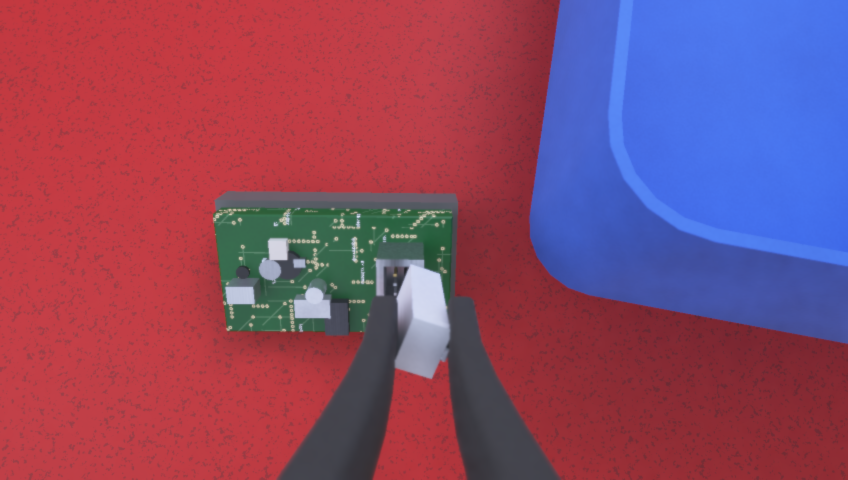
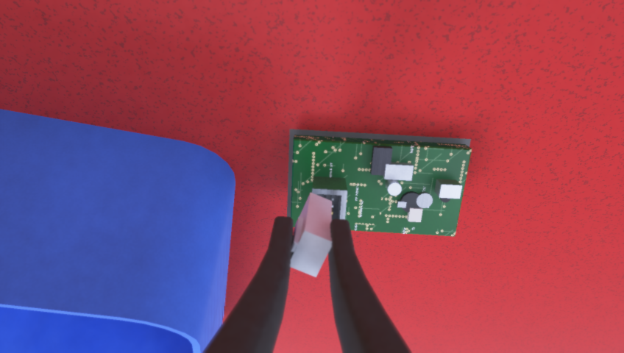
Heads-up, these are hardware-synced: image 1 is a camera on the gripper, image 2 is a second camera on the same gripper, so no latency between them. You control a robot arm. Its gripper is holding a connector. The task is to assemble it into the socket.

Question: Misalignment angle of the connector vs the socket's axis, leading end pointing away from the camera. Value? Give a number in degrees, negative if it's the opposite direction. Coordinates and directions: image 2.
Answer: 0

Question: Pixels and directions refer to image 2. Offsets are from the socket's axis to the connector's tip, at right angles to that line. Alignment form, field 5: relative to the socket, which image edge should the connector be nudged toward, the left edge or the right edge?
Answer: Right edge

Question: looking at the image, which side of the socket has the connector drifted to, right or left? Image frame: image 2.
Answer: left

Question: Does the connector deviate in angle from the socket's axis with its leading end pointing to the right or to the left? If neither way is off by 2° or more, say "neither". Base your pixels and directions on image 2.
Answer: neither

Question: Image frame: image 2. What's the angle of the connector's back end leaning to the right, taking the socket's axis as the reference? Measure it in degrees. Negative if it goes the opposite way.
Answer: -1

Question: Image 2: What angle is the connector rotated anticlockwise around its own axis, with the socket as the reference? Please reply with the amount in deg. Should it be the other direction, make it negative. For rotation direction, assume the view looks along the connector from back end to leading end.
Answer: -20

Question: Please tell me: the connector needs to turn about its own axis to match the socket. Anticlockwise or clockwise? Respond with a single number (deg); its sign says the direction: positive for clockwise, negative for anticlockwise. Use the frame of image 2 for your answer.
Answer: -20

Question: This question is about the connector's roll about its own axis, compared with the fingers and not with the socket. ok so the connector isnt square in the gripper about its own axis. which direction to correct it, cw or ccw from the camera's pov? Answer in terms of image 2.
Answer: ccw
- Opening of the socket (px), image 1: (400, 285)
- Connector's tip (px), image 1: (418, 286)
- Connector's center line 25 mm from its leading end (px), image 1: (421, 337)
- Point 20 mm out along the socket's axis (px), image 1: (397, 325)
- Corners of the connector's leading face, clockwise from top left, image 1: (410, 263), (439, 273), (425, 307), (396, 298)
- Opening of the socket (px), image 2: (328, 209)
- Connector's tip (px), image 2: (315, 208)
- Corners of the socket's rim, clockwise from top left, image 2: (317, 193), (341, 195), (339, 223), (315, 222)
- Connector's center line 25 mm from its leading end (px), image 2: (311, 246)
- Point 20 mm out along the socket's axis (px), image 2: (329, 237)
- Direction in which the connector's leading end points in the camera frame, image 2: [0.05, -0.32, 0.95]
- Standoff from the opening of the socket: 0.3 mm
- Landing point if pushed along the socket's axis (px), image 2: (315, 208)
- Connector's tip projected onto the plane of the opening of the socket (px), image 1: (418, 285)

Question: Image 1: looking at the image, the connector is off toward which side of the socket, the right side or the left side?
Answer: the right side

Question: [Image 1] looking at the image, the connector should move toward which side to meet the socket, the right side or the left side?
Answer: the left side
